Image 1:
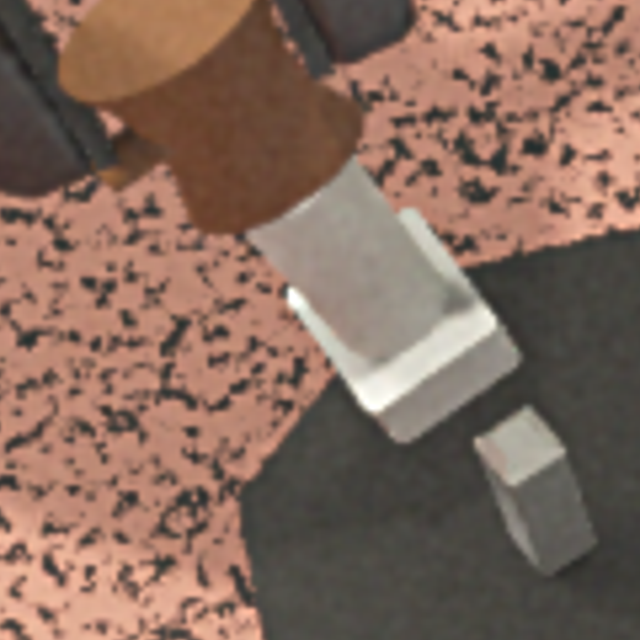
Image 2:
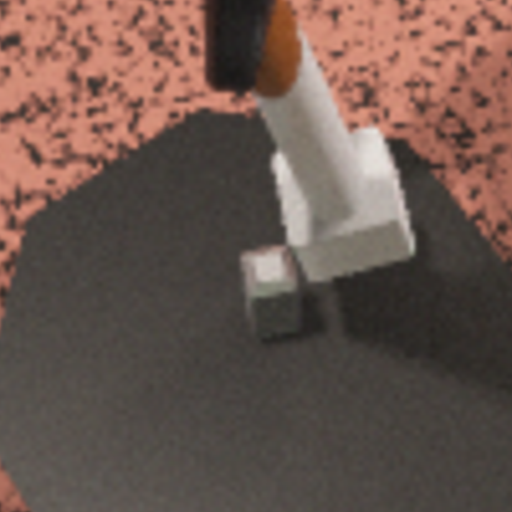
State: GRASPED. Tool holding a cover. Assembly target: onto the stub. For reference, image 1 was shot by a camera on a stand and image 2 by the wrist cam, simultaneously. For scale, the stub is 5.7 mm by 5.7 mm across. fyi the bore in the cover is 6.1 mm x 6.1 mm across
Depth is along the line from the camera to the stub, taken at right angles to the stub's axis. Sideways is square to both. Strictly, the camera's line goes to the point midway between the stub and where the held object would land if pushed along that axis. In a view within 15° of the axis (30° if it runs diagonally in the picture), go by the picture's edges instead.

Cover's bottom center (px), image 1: (421, 346)
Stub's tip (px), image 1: (516, 438)
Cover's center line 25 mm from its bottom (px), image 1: (330, 232)
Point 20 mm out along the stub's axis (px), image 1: (461, 292)
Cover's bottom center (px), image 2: (352, 224)
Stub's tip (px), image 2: (269, 267)
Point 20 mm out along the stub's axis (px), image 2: (265, 199)
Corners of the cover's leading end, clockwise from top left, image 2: (291, 193), (394, 164), (417, 256), (309, 285)
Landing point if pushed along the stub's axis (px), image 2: (352, 234)
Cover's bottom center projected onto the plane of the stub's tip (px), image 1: (430, 368)
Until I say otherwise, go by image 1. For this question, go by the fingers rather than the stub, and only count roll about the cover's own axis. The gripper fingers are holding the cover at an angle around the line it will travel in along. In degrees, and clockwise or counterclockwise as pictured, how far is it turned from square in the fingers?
10 degrees, counterclockwise
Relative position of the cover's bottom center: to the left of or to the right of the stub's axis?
Left
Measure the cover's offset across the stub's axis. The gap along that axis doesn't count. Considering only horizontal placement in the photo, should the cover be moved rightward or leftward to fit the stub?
It should be moved rightward.
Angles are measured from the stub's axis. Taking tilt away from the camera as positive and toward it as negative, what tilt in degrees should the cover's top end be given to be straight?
+15°
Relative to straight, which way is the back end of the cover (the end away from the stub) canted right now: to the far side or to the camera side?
Camera side
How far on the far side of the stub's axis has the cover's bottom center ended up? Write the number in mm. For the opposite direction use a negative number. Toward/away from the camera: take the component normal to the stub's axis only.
9.4
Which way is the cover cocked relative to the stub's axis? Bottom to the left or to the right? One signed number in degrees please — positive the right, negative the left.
7
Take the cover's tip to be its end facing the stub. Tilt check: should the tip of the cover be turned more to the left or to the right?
left
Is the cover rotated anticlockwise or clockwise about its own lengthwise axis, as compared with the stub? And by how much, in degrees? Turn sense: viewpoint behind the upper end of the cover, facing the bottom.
Clockwise, 2°
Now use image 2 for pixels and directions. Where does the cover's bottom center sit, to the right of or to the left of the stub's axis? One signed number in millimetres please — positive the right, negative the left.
9.5
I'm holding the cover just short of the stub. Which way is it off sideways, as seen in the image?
Right.
